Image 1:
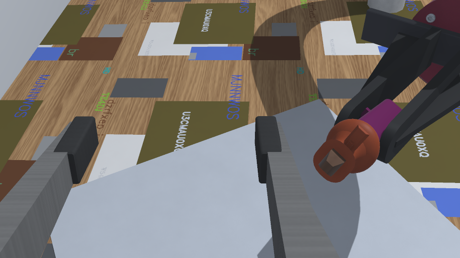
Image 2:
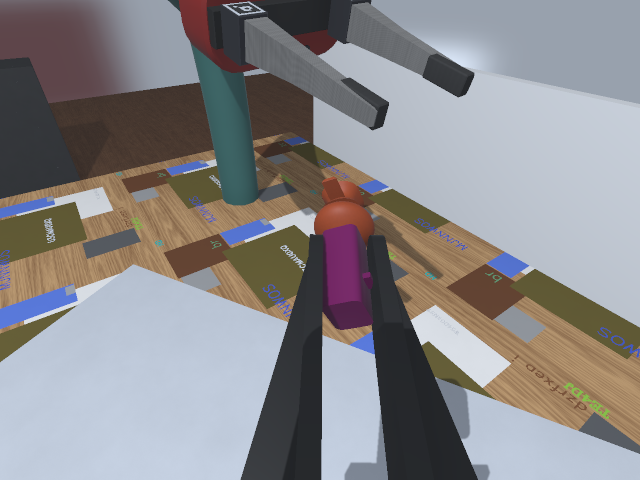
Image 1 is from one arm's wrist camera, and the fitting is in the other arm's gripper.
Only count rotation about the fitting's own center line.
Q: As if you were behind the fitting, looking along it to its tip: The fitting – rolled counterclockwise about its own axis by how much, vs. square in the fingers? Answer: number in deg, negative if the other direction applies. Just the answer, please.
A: 22

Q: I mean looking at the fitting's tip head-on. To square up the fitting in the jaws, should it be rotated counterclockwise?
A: Yes

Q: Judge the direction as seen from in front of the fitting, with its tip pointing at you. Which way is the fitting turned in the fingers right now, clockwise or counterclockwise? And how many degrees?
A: Clockwise, 22°

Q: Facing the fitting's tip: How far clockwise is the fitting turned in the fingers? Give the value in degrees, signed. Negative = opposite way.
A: 22
